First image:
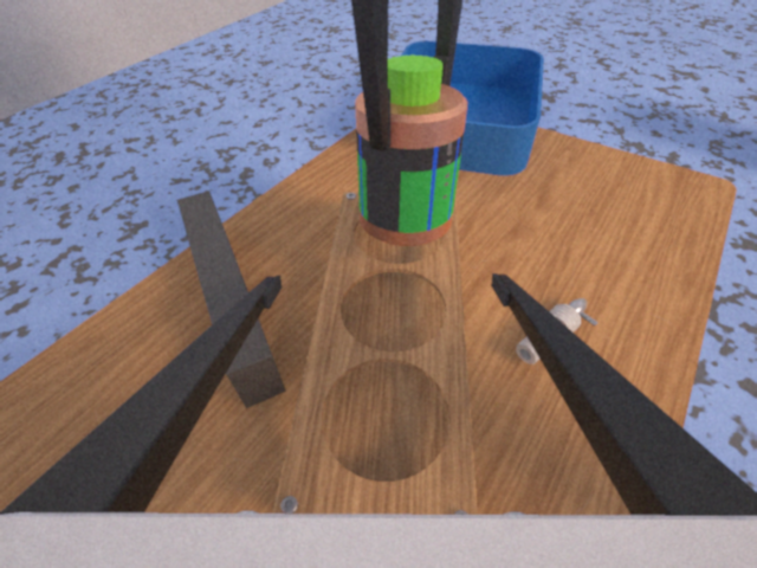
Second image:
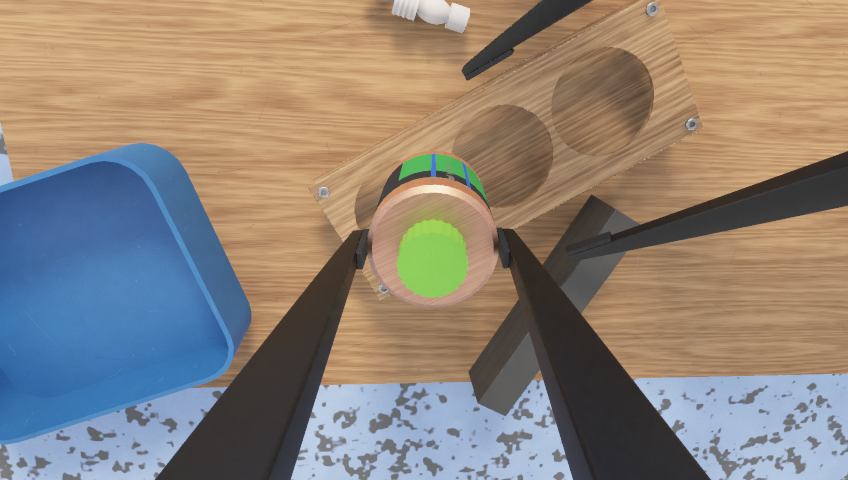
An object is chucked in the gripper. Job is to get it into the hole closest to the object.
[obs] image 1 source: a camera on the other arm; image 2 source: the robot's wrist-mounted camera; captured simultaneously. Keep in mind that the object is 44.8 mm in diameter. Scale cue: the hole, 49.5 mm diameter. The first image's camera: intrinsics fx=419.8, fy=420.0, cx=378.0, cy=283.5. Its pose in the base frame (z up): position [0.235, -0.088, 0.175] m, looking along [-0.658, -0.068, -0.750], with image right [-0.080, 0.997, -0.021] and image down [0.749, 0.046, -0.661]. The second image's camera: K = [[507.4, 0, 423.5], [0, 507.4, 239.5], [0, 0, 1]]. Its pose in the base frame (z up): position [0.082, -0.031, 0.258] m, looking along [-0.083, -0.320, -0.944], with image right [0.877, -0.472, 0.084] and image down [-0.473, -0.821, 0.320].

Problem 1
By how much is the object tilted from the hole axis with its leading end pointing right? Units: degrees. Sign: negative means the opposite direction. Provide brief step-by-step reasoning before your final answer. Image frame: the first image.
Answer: Leading end at [405, 221]
50 mm back along its center line: [410, 119]
If it were straight, that would be at [408, 125]
The difference has a component of 1.3 px right
At about 2.46 px/mm, that's 1.3 / 2.46 = 0.5 mm
Its back end leans asin(0.5 / 50) = 1° that way, so its leading end points left
So: -1
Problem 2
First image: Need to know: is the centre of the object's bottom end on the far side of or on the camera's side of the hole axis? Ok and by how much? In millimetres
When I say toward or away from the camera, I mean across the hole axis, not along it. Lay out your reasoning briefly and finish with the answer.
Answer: The first image: leading end at [405, 221], hole at [398, 231]
The second image: leading end at [433, 199], hole at [405, 210]
Let g be the gap along the axis, d the offset away from the first image's camera, and s the offset to the right in the first image
s ≈ 3.4 mm
In the first image it looks 5.1 mm out along the axis: 0.75 g + 0.66 d - 0.01 s = 5.1
In the second image it looks 12.9 mm across the axis (right is positive): -0.94 d - 0.34 s = 12.9
Solving: g = 20.0 mm, d = -15.0 mm
So: Camera's side, 15.0 mm
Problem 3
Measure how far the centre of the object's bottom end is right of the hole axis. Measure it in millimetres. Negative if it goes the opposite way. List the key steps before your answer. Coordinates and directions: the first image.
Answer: Leading end at [405, 221], hole at [398, 231]
Gap along the axis ≈ 20.1 mm
Pushed straight in, it lands at [404, 250]
Its miss has a component of 6.3 px right
Scale that way ≈ 1.86 px/mm
Offset = 6.3 / 1.86 = 3.4 mm
So: +3.4
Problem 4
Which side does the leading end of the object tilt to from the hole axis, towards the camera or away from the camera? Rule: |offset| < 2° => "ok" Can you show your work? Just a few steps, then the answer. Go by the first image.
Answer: Leading end at [405, 221]
50 mm back along its center line: [410, 119]
If it were straight, that would be at [408, 125]
The difference has a component of 6.9 px away from the camera
At about 1.22 px/mm, that's 6.9 / 1.22 = 5.7 mm
Its back end leans asin(5.7 / 50) = 7° that way, so its leading end points towards the camera
So: Towards
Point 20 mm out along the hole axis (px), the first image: [399, 202]
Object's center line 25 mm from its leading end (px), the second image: [433, 218]
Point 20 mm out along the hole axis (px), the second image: [408, 222]
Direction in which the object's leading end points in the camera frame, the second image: [0.02, -0.37, 0.93]
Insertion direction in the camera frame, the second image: [-0.08, -0.32, 0.94]
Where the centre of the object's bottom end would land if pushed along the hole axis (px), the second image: [429, 189]
